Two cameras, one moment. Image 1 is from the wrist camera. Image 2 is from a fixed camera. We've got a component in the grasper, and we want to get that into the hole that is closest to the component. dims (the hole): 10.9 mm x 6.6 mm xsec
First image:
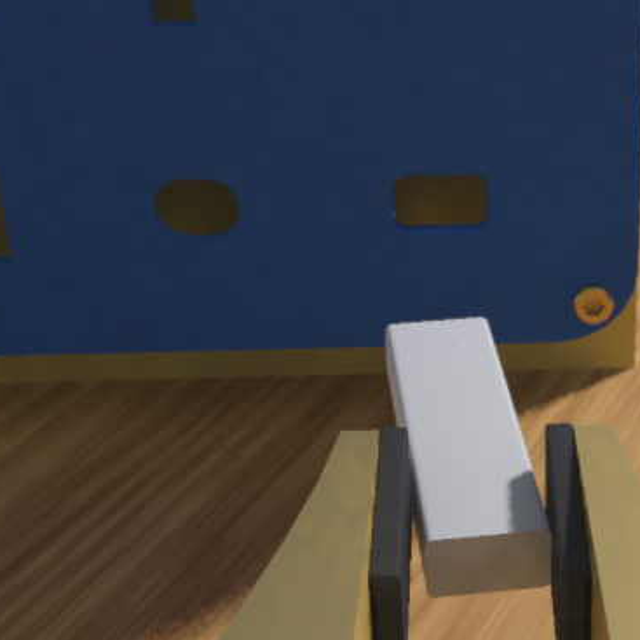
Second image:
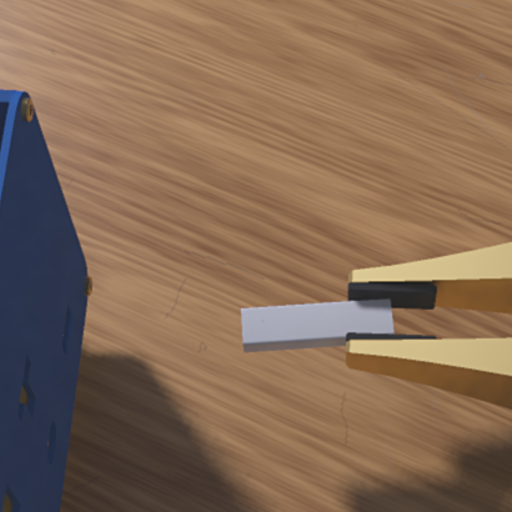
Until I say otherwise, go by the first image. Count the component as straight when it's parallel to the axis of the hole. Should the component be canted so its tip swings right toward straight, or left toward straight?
Right
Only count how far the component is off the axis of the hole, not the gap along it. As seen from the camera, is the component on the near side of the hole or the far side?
near
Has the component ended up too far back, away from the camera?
No
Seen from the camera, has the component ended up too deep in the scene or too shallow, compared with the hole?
Too shallow
